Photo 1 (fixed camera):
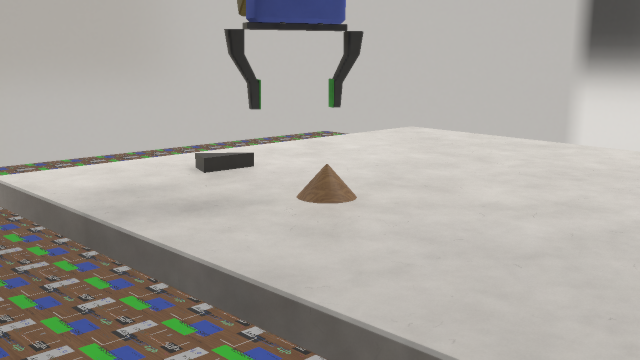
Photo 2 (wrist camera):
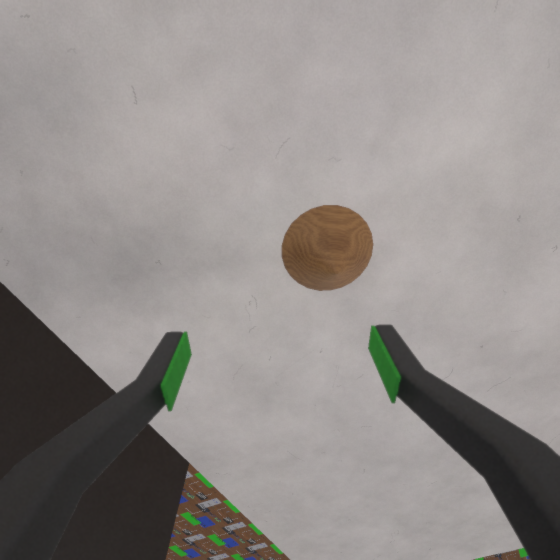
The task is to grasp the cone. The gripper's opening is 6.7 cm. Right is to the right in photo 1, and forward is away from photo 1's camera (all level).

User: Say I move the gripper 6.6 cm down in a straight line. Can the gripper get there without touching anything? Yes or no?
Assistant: No
